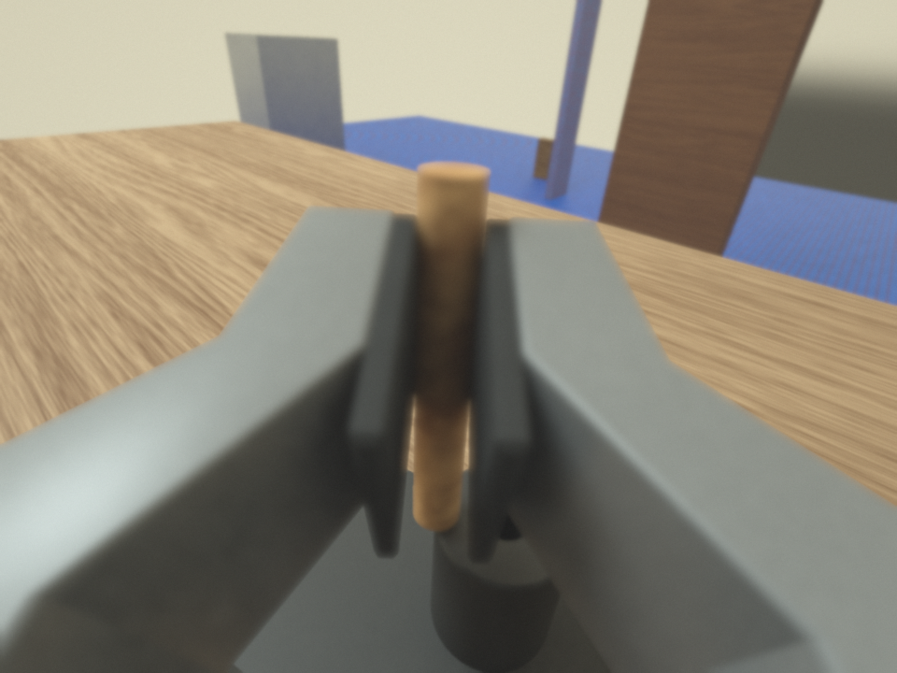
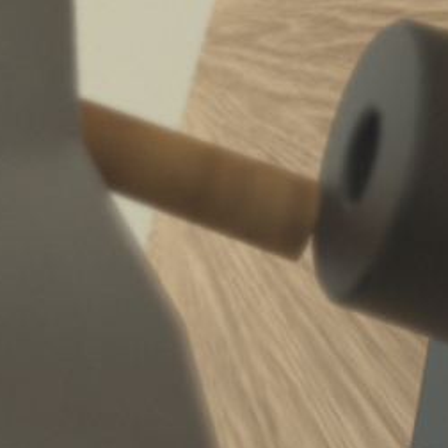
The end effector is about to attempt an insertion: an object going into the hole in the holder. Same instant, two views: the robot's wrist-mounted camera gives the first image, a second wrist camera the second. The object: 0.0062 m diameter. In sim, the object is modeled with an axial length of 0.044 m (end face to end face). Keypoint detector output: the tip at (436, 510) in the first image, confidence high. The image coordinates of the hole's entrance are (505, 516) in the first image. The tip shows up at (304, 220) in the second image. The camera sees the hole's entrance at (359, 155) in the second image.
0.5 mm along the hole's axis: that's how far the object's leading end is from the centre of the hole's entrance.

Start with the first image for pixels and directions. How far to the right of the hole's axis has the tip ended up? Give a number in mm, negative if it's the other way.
-9.3
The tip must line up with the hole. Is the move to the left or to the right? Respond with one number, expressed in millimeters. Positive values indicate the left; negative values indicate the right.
-9.3
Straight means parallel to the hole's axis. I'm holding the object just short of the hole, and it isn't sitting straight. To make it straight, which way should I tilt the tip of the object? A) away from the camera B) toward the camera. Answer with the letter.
A
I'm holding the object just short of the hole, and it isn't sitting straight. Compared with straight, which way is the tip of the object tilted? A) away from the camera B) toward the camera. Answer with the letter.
B
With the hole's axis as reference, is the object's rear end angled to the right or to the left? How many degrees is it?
left, 0.3 deg
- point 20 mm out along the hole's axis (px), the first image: (526, 404)
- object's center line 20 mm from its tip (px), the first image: (442, 392)
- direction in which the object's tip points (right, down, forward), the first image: [-0.05, 0.86, 0.50]
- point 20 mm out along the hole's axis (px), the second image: (66, 64)
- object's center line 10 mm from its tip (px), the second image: (170, 171)
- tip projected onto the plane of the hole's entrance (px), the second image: (311, 223)
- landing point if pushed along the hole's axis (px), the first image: (436, 513)
